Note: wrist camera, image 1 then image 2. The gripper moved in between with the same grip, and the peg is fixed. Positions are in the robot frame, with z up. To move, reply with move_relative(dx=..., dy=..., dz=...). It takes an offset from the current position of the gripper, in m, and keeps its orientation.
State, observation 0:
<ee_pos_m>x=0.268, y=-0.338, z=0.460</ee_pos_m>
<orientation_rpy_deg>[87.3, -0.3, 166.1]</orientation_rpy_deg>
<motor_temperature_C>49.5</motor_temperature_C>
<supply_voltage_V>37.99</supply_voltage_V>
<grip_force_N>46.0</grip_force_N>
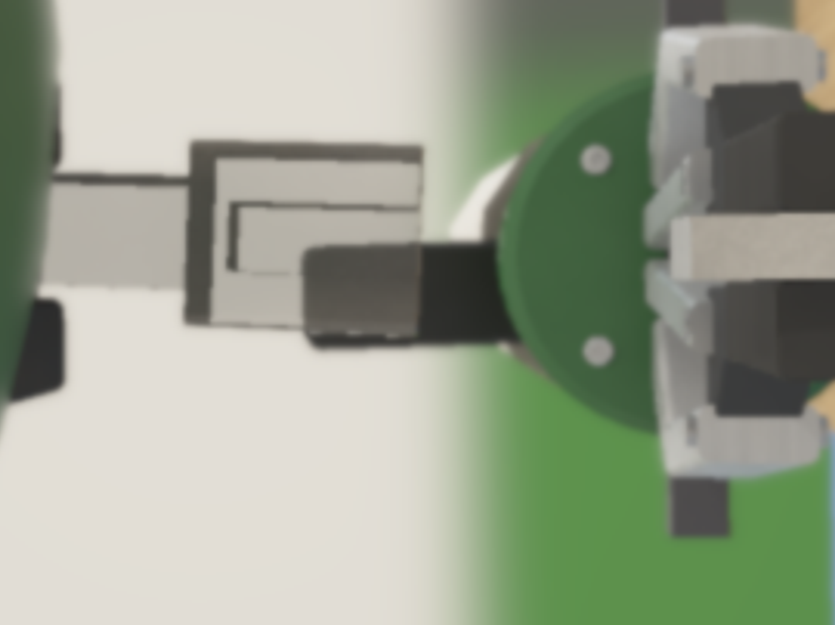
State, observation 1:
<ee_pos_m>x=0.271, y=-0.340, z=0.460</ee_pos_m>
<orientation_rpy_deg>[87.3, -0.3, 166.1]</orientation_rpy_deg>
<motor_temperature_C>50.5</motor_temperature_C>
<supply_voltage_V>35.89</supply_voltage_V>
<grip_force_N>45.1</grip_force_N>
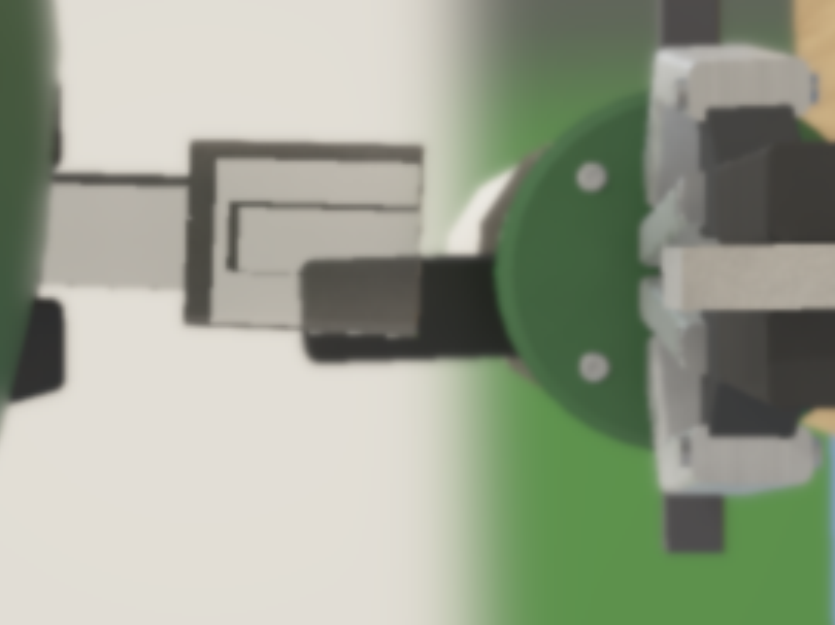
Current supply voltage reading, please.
35.89 V

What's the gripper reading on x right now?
0.271

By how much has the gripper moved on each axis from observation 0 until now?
x=0.003, y=-0.002, z=0.000

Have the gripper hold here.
move_relative(dx=0.000, dy=0.000, dz=0.000)
